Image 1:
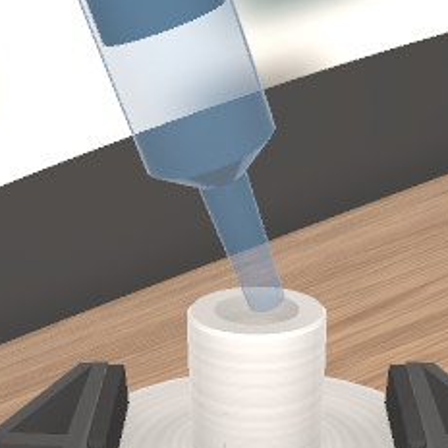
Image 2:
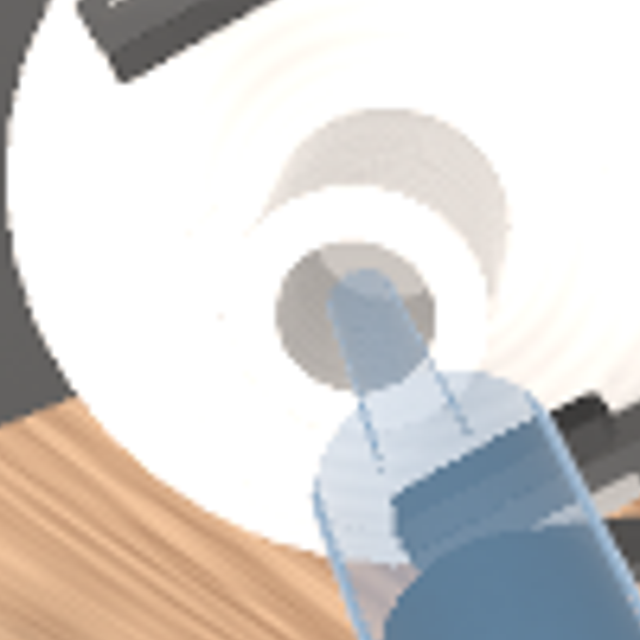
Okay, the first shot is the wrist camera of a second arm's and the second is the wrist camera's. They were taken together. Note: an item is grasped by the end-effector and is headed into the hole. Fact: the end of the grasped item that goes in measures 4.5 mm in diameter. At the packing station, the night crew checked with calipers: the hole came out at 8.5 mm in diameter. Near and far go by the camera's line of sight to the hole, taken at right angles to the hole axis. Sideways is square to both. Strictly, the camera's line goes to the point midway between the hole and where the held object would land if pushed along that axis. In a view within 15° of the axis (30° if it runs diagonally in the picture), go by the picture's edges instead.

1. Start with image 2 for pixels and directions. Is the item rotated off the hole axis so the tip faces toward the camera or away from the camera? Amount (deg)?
Toward, 3 deg
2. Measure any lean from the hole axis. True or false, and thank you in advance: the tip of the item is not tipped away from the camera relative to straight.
True
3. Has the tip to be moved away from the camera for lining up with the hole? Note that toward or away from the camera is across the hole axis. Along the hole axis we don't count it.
Yes
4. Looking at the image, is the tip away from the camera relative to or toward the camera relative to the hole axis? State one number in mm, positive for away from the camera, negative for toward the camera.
-1.5
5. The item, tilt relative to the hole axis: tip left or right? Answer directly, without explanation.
Left
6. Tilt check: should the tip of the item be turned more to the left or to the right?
right
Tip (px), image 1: (267, 301)
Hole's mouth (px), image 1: (256, 308)
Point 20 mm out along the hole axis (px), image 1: (256, 103)
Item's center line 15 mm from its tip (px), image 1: (216, 163)
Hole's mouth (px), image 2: (355, 317)
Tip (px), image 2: (361, 300)
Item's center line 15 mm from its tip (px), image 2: (429, 459)
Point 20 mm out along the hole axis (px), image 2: (296, 480)
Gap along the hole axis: 1.2 mm
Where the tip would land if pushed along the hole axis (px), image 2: (364, 291)
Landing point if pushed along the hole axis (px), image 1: (267, 312)
